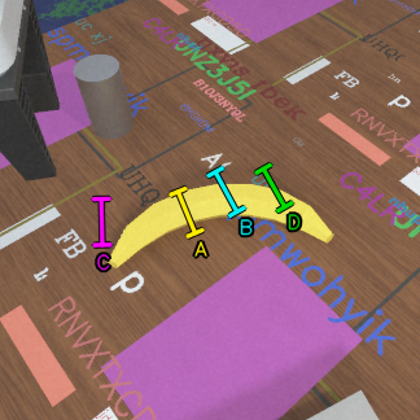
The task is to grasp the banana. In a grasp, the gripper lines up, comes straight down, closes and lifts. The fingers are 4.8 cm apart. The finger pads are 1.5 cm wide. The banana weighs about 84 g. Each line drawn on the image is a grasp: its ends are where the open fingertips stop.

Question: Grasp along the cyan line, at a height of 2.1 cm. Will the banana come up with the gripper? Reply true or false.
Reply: false
